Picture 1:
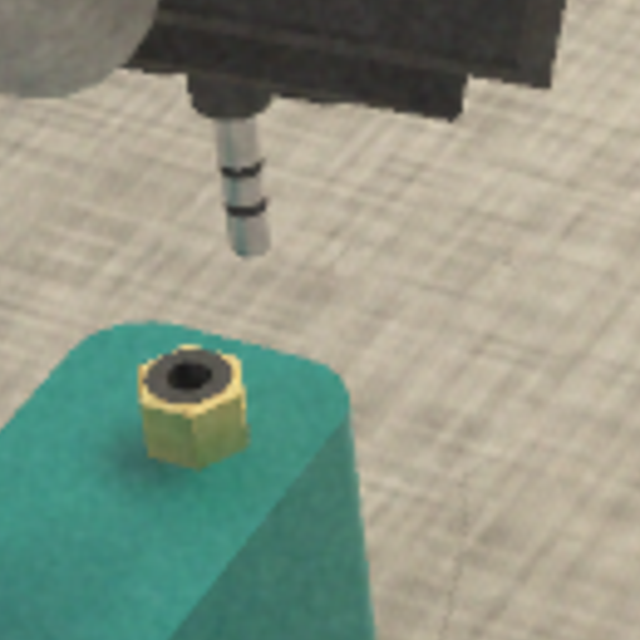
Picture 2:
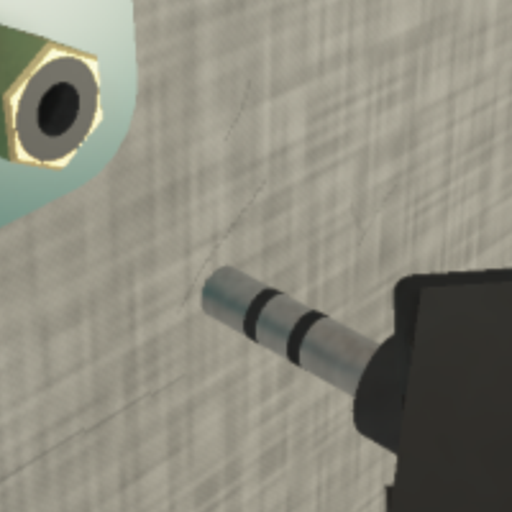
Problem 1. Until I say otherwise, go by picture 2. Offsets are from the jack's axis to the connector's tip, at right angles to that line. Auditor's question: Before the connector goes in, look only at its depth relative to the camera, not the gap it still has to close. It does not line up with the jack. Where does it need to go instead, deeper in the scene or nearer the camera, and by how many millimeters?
Nearer the camera, 4.9 mm

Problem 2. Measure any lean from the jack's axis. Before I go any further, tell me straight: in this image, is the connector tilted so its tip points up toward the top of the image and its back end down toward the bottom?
Yes

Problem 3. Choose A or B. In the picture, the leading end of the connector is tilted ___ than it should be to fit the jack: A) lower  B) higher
B

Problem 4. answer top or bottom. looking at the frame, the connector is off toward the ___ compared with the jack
bottom

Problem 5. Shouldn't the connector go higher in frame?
Yes
